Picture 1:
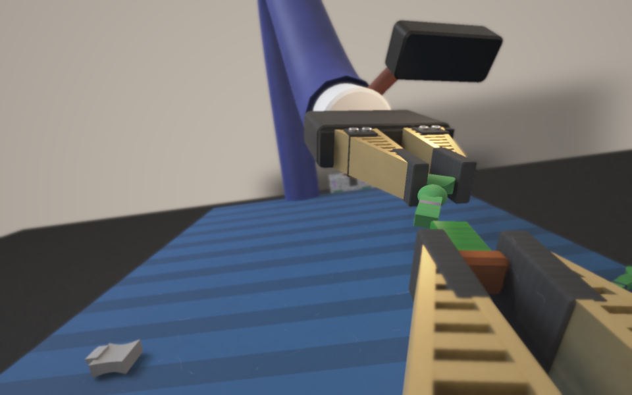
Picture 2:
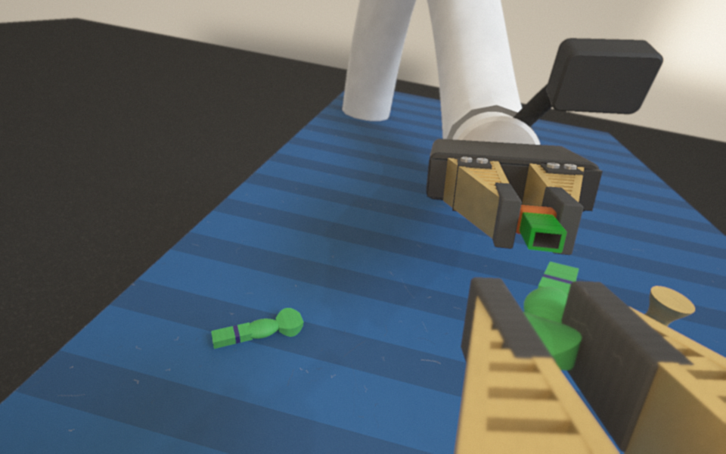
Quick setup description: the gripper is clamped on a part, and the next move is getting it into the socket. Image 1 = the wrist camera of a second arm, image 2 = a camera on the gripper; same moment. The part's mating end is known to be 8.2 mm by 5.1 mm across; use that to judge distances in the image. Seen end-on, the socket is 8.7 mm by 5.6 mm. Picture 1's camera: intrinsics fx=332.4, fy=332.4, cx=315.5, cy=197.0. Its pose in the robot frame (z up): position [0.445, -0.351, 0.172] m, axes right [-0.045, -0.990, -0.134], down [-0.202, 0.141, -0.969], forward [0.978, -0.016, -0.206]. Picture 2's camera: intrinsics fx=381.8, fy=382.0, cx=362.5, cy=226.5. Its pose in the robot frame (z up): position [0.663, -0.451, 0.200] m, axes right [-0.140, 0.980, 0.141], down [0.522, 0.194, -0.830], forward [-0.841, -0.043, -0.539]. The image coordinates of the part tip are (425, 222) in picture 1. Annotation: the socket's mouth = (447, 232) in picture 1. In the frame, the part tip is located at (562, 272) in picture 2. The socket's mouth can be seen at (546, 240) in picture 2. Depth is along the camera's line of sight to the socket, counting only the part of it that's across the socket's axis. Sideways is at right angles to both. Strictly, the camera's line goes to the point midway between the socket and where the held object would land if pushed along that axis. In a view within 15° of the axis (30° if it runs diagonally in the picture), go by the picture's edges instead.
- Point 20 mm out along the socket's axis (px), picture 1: (428, 206)
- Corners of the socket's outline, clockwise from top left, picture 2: (535, 231), (562, 234), (558, 249), (532, 246)
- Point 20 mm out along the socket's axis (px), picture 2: (563, 265)
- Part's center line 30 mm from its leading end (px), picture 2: (546, 314)
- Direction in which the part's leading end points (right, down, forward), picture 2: [0.55, -0.26, 0.79]
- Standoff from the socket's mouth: 16 mm
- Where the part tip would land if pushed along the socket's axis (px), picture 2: (550, 252)
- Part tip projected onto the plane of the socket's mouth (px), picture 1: (439, 244)
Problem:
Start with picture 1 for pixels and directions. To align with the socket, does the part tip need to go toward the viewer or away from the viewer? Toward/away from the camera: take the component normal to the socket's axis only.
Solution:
Toward
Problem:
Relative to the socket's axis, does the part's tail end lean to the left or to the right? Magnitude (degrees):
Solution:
Right, 17.9°
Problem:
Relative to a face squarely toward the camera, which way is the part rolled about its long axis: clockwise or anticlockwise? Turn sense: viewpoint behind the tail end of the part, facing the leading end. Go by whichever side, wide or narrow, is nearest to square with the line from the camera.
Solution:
Clockwise
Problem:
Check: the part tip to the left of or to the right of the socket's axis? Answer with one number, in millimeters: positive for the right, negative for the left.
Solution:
-4
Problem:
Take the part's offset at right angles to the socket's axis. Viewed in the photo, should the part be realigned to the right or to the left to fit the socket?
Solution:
Right
